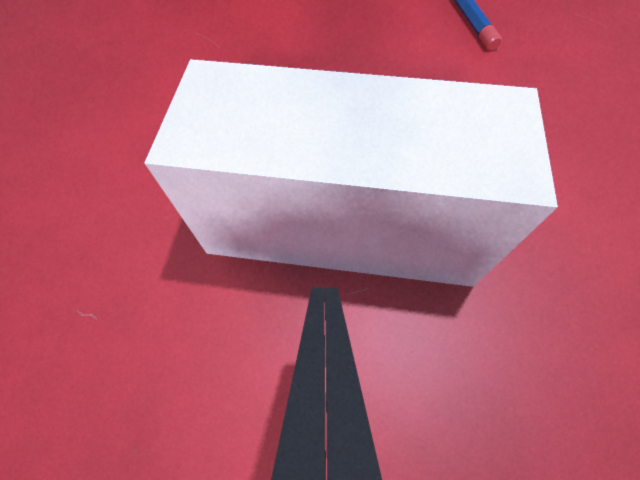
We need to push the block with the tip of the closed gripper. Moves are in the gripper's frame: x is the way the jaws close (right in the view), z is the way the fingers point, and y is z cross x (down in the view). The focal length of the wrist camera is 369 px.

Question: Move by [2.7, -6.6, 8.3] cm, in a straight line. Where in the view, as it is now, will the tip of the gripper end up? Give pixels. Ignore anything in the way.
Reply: [384, 70]

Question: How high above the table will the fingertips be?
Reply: 5.1 cm

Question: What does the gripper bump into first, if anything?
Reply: The block
